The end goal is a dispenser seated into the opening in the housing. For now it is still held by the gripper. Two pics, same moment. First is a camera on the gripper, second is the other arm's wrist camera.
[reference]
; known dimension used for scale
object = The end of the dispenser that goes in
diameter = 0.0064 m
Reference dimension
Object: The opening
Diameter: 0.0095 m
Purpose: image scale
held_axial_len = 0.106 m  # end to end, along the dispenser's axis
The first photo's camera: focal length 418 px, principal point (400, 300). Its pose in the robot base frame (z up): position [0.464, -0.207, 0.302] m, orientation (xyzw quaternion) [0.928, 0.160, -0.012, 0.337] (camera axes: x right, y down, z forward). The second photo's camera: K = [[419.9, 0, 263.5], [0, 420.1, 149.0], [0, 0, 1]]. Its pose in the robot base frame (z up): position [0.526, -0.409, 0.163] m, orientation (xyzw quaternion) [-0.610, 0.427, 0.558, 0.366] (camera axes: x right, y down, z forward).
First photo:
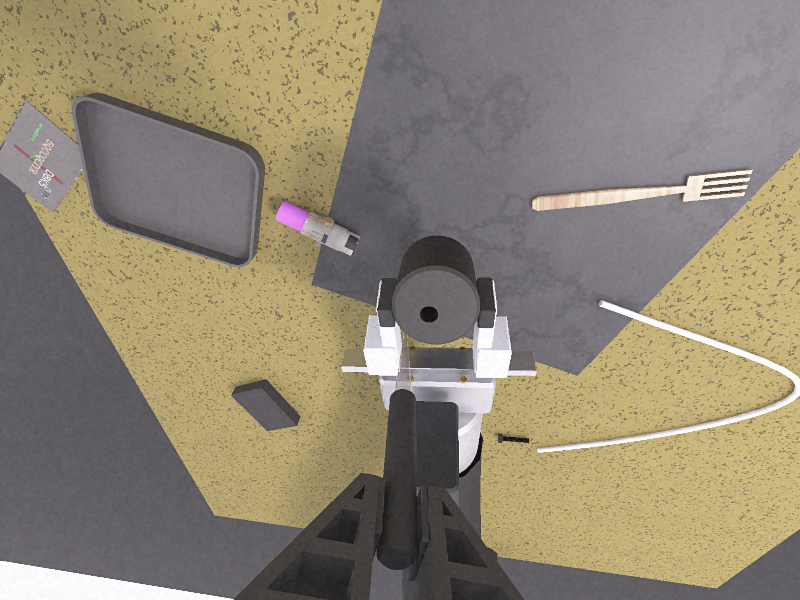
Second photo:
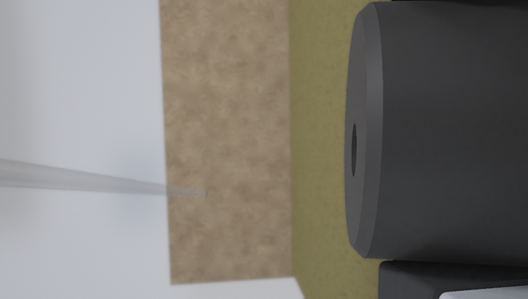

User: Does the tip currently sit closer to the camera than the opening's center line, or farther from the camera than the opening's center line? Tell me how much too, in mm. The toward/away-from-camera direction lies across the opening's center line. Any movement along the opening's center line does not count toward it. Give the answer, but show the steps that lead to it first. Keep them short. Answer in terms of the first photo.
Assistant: The first photo: tip at (405, 331), opening at (428, 314)
The second photo: tip at (206, 194), opening at (353, 149)
Let g be the gap along the axis, d the offset away from the first photo's camera, and s the offset to the right in the first photo
s ≈ -10.3 mm
In the first photo it looks 8.2 mm out along the axis: 0.46 g + 0.89 d + 0.05 s = 8.2
In the second photo it looks 28.3 mm out along the axis: 1.0 g - 0.09 d - 0.01 s = 28.3
Solving: g = 27.8 mm, d = -4.6 mm
Answer: Closer, 4.6 mm

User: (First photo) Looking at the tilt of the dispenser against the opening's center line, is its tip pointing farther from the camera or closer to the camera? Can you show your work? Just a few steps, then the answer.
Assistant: If it were straight, the dispenser would be seen about 30° from end-on
It's seen about 28° from end-on
Its back end leans 30 - 28 = 2° closer to the camera, so its tip points farther from the camera
Answer: Farther

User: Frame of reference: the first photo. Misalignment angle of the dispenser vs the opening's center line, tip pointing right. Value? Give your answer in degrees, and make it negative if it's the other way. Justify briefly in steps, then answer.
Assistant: Tip at (405, 331)
50 mm back along its center line: (402, 400)
If it were straight, that would be at (393, 403)
The difference has a component of 8.7 px right
At about 2.93 px/mm, that's 8.7 / 2.93 = 3.0 mm
Its back end leans asin(3.0 / 50) = 3° that way, so its tip points left
Answer: -3

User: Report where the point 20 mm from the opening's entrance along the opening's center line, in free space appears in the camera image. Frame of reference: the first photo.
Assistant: (427, 334)

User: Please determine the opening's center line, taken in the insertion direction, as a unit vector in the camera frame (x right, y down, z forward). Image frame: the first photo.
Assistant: [0.09, -0.43, 0.90]

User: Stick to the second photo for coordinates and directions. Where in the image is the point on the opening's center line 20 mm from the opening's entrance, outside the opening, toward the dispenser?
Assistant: (241, 147)

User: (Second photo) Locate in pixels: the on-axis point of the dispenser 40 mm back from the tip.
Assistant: (25, 175)

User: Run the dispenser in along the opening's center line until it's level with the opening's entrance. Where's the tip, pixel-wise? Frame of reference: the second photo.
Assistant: (349, 199)

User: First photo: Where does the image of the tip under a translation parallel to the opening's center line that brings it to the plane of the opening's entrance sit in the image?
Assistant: (409, 304)

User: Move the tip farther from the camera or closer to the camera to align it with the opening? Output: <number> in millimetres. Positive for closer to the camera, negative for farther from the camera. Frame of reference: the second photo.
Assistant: 6.6
